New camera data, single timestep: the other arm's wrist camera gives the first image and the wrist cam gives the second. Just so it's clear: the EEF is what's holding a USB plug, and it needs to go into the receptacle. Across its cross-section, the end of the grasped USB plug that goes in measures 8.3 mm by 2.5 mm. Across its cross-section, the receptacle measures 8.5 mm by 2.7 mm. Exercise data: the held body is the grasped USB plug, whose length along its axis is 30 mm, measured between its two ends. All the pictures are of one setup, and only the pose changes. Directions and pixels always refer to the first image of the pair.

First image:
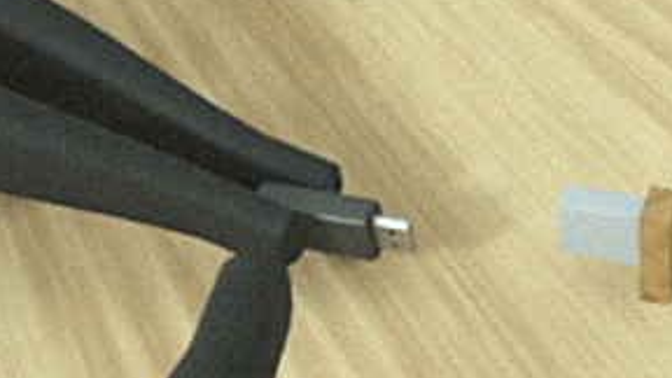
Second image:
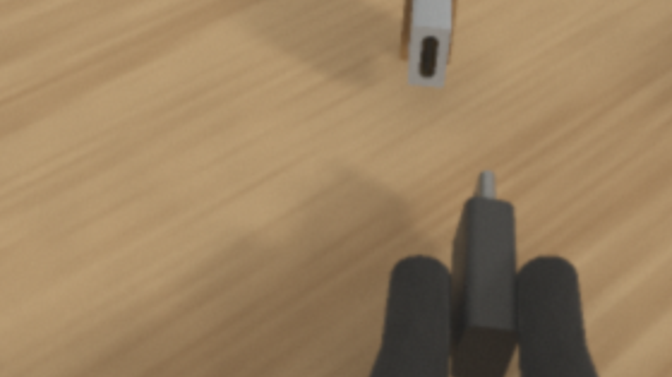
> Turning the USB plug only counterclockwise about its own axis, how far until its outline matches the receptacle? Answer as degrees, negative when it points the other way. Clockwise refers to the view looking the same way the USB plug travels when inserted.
6
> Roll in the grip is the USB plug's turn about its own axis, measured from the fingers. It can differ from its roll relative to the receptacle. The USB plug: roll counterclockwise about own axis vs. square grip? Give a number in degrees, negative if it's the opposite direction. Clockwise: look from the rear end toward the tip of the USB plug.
-13

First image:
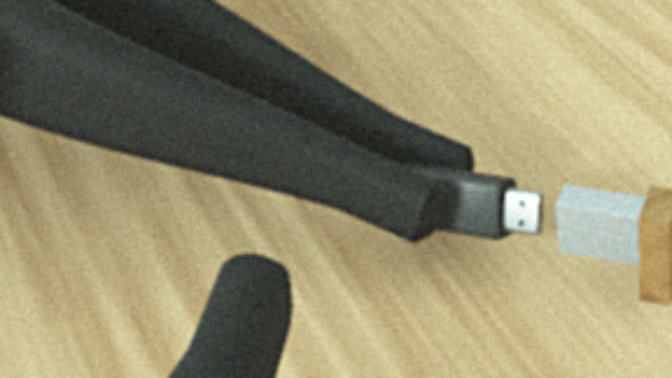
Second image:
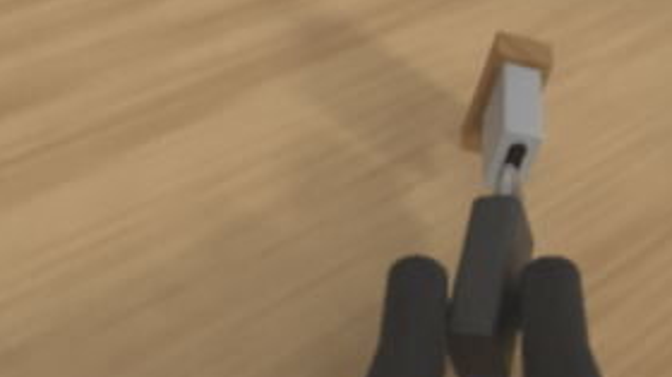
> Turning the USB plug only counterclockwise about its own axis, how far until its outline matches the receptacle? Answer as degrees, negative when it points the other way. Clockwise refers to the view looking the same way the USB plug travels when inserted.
-29
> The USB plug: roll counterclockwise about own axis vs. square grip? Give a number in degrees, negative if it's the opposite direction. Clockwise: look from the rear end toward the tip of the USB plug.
13

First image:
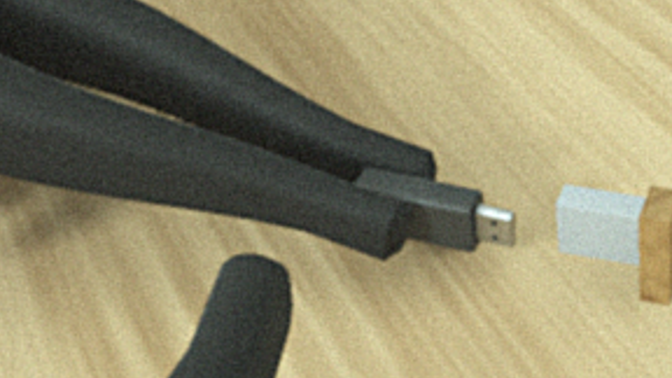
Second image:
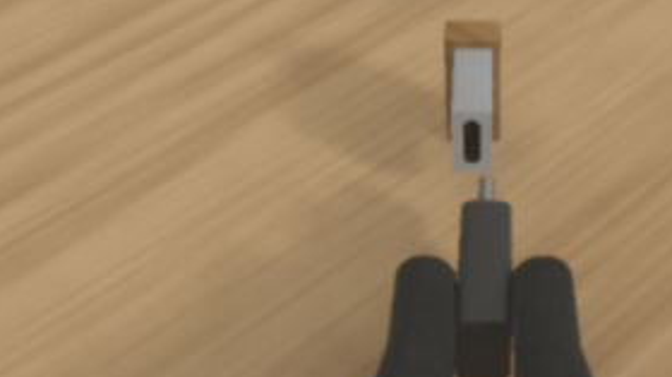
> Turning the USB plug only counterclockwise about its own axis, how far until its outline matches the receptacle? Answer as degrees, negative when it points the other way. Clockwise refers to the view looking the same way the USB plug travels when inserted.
0
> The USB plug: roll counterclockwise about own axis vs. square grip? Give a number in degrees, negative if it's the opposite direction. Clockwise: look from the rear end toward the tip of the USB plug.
0

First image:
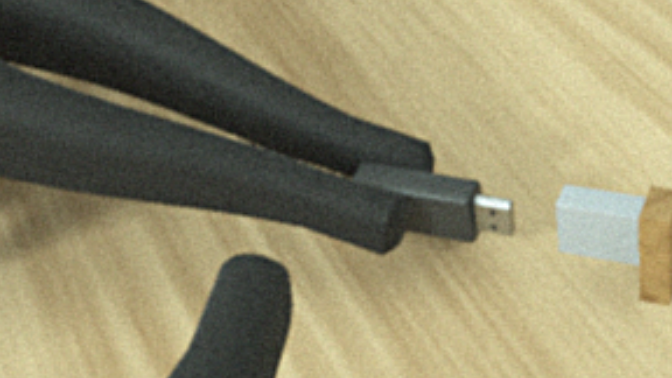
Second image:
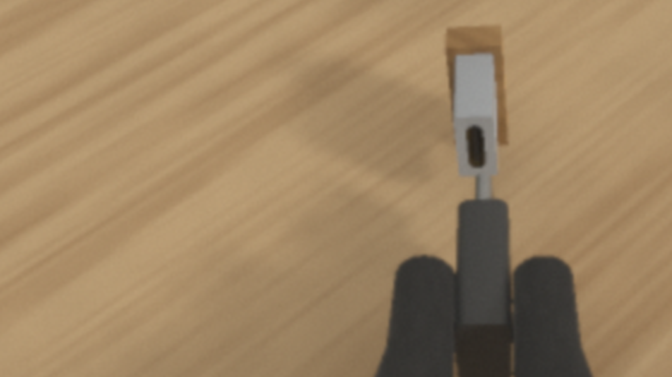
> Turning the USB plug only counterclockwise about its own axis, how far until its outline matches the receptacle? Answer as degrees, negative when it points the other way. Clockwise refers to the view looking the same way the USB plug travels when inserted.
1
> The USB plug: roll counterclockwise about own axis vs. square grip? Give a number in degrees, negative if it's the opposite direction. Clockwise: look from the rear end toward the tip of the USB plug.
2
